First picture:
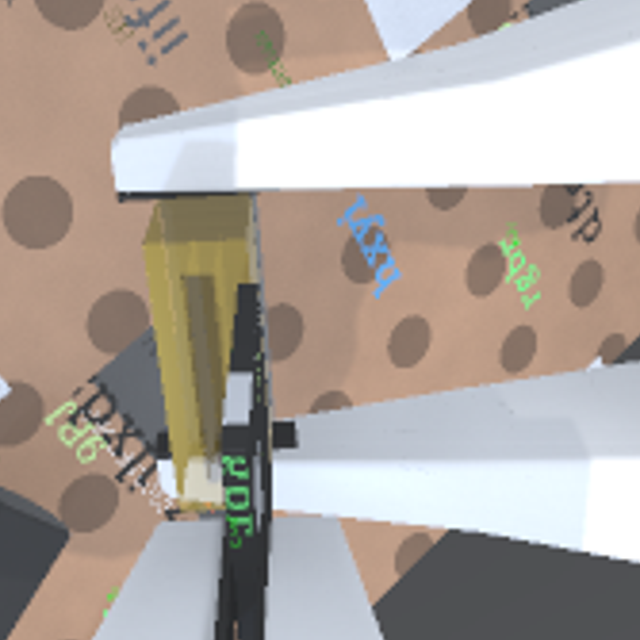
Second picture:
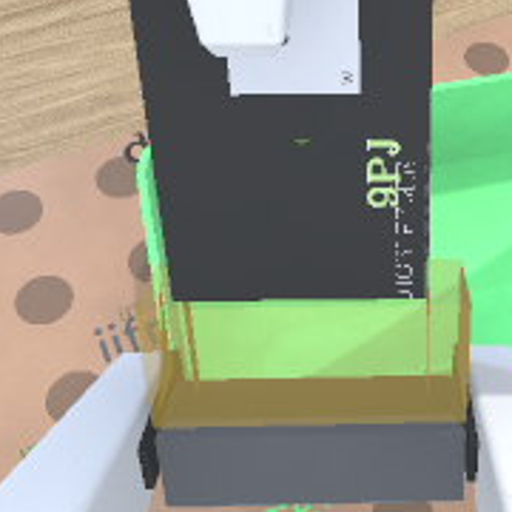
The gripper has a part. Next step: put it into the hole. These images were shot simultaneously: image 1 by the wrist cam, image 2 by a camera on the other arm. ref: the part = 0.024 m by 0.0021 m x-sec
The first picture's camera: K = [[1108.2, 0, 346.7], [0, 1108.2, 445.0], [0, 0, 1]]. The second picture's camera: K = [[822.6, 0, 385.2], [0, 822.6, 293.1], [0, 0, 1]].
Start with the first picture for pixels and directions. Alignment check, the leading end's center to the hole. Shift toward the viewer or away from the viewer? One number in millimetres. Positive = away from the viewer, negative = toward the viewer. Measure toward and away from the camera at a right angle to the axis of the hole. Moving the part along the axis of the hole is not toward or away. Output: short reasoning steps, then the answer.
The first picture: leading end at [256, 388], hole at [211, 385]
The second picture: leading end at [301, 296], hole at [306, 282]
Let g be the gap along the axis, d the offset away from the first picture's camera, and s the offset to the right in the first picture
s ≈ 4.8 mm
In the first picture it looks -0.3 mm out along the axis: 0.48 g + 0.88 d - 0.04 s = -0.3
In the second picture it looks -1.3 mm out along the axis: 0.9 g + 0.12 d - 0.43 s = -1.3
Solving: g = 0.9 mm, d = -0.6 mm
So: +0.6

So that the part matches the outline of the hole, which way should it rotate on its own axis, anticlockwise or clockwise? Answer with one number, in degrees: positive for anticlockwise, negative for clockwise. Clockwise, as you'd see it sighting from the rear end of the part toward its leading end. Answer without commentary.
+1
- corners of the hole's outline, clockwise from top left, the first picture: [185, 278], [212, 277], [234, 481], [209, 482]
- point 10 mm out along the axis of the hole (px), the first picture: [204, 433]
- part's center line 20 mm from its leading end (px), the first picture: [249, 493]
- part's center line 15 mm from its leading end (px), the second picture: [291, 142]
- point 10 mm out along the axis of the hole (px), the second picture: [300, 188]
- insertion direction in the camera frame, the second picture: [0.01, 0.89, 0.46]
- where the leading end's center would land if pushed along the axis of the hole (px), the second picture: [301, 305]
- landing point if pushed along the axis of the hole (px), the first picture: [256, 384]
